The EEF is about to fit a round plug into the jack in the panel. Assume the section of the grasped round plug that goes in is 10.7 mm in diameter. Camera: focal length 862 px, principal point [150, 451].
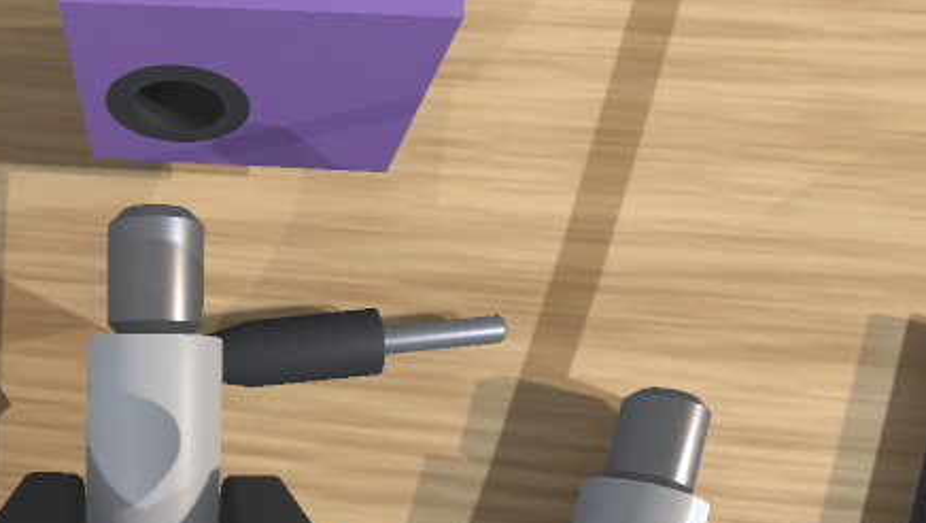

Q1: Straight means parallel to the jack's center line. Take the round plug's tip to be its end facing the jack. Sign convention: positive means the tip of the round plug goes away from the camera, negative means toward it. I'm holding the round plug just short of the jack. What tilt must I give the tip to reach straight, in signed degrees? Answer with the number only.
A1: 10
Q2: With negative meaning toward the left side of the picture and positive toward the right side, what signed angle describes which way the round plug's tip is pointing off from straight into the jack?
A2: -4°
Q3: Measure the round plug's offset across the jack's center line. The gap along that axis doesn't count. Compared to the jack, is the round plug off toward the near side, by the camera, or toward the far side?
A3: Toward the near side, 4.0 mm.
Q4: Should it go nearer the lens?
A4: No
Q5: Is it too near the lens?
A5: Yes
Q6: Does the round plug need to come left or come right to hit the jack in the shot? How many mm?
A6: Right, 1.5 mm
